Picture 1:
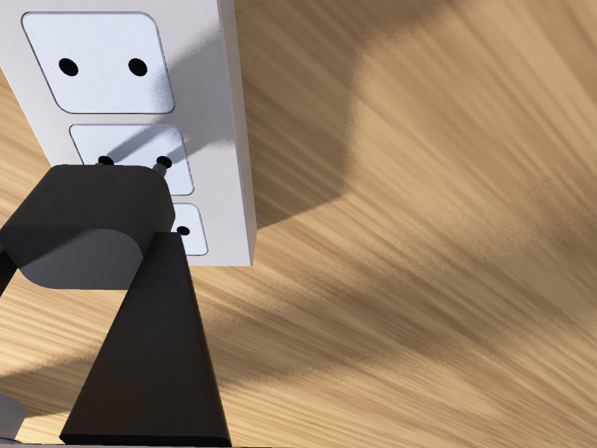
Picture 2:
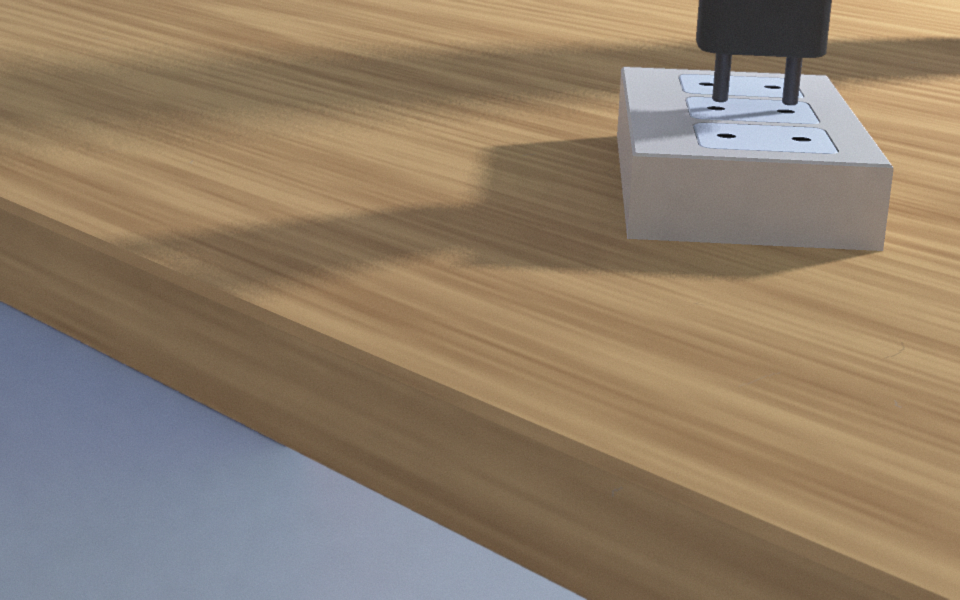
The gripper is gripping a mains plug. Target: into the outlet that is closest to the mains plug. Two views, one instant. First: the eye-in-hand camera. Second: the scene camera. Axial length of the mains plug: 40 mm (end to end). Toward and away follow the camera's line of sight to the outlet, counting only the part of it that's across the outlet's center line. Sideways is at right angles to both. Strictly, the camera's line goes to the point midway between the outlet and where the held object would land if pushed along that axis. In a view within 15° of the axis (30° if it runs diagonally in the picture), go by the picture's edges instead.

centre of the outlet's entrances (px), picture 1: (135, 162)
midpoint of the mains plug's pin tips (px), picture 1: (131, 167)
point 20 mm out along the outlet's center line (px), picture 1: (113, 202)
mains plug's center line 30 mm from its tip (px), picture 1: (94, 233)
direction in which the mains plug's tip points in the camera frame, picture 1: [0.01, -0.67, 0.74]
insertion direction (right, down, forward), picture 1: [0.01, -0.67, 0.74]
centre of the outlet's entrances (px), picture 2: (751, 109)
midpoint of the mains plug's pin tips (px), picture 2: (754, 102)
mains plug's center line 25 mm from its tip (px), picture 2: (763, 11)
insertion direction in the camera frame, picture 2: [-0.03, 0.94, 0.34]
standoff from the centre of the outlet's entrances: 1.9 mm
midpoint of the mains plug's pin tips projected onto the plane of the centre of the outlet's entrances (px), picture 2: (754, 109)
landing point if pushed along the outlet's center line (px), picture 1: (133, 164)
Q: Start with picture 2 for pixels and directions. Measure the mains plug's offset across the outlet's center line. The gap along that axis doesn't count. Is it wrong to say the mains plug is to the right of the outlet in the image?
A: No
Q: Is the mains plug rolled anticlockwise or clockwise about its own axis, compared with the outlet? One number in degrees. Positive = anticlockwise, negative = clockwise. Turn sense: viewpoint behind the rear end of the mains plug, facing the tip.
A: -0.7
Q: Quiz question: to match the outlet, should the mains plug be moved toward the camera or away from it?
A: Toward it
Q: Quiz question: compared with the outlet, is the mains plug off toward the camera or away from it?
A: Away from it
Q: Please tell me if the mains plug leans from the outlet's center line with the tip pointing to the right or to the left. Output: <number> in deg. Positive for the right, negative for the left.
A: 0.0
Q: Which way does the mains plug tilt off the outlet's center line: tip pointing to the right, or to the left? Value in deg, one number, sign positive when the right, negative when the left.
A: 0.0
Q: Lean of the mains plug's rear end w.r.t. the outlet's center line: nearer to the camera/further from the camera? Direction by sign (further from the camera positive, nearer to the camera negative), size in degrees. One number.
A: 0.0
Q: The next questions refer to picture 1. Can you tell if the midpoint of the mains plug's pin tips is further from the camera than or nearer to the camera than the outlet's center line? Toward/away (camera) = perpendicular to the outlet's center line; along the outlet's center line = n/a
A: further
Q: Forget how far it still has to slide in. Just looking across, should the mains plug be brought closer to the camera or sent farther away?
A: closer
